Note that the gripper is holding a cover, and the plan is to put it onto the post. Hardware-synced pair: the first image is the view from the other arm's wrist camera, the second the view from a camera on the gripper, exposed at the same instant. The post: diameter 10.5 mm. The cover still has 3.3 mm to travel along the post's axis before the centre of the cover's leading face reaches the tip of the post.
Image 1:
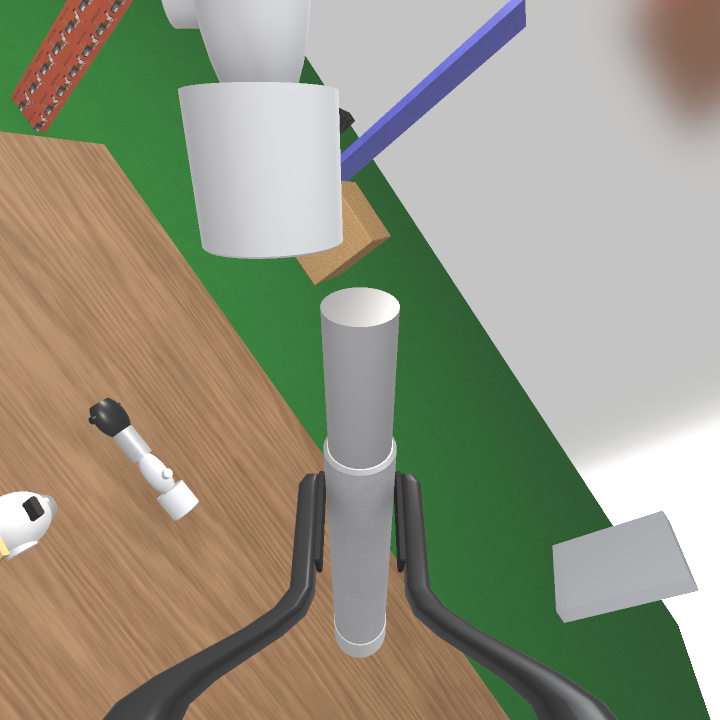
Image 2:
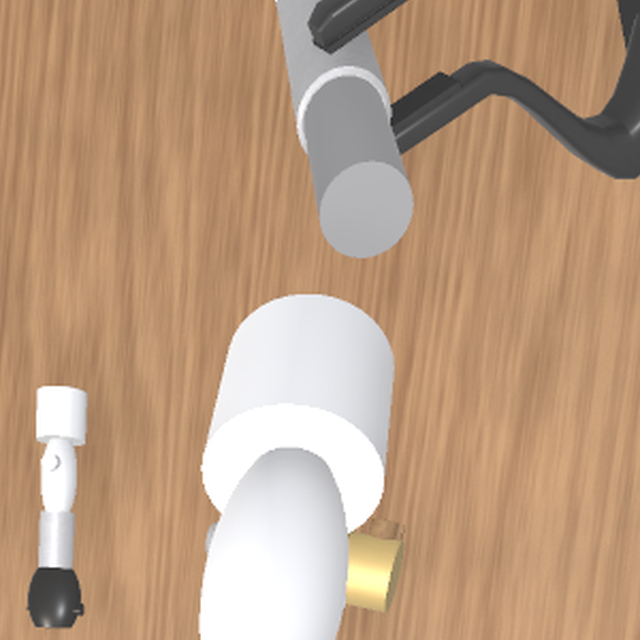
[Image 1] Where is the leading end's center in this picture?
(274,243)

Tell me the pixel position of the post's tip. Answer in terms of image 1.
(359,305)

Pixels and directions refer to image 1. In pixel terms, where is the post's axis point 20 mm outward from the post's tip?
(359,140)

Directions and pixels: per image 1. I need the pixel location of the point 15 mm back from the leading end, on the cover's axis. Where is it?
(264,131)

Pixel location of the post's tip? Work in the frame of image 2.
(366,211)

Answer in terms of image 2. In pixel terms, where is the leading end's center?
(310,368)

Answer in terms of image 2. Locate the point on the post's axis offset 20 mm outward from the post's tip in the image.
(387,300)

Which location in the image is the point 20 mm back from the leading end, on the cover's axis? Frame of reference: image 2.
(291,480)

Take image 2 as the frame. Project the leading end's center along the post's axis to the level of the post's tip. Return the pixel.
(308,354)

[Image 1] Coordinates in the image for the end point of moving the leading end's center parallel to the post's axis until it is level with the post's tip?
(276,264)

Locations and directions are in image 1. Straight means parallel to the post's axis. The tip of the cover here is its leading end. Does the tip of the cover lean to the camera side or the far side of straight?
It leans to the camera side, by 11°.

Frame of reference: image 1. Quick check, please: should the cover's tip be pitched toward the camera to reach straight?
No

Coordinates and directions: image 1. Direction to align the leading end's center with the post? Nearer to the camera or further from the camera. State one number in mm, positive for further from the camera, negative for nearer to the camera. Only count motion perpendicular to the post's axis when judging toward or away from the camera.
-14.0

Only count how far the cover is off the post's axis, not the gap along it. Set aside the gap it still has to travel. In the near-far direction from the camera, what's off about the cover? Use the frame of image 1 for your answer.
It's too far from the camera.

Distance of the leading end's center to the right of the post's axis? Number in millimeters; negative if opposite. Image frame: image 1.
-11.4

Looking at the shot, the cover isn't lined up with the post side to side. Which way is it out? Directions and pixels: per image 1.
Left
